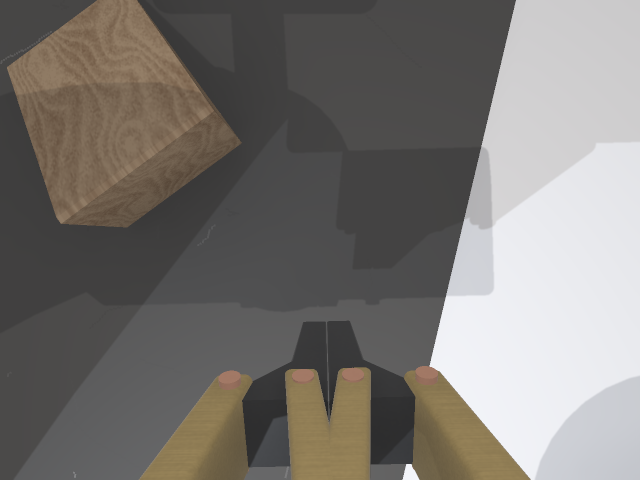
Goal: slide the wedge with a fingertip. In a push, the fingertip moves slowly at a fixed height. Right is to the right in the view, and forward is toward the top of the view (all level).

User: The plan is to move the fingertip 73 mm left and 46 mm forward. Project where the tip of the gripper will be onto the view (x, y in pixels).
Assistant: (61, 180)

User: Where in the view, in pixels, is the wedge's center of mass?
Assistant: (126, 118)

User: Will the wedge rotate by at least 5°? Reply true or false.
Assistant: true

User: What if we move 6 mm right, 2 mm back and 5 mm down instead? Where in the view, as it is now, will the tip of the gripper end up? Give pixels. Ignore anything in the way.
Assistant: (348, 352)

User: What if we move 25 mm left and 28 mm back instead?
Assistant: (236, 449)
